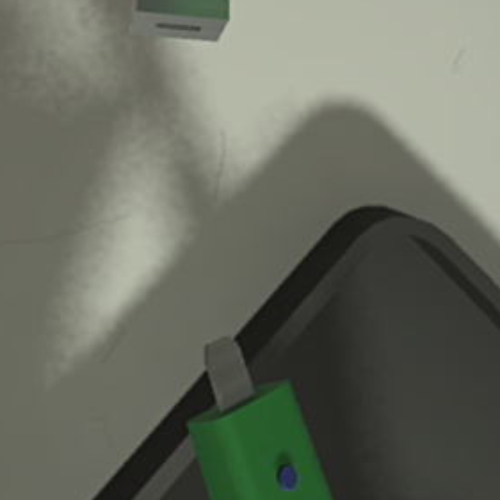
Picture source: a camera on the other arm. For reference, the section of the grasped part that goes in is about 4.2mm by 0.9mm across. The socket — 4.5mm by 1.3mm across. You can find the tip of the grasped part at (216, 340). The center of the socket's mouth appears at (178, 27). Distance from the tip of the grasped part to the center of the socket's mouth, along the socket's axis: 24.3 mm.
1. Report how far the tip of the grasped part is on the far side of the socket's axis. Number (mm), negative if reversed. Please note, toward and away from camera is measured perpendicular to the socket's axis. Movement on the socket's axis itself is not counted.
24.6
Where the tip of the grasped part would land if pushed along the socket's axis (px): (218, 107)
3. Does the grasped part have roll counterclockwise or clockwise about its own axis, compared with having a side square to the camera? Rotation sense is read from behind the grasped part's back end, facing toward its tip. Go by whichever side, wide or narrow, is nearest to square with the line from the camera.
Clockwise
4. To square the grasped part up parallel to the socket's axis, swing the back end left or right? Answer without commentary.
Left
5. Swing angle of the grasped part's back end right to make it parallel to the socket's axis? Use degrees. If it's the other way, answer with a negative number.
-22
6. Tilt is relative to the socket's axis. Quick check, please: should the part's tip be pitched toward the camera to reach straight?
No
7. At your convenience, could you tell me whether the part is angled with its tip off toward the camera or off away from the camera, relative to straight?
Toward
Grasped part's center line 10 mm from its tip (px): (254, 450)
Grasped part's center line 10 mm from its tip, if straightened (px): (216, 459)
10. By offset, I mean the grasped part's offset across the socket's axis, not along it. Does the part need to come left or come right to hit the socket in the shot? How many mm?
Left, 4.4 mm
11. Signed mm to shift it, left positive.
4.4 mm
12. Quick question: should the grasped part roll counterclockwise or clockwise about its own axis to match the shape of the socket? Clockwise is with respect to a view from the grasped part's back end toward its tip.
Counterclockwise
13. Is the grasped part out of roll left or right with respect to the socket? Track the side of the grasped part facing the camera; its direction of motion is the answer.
Right
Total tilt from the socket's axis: 23°
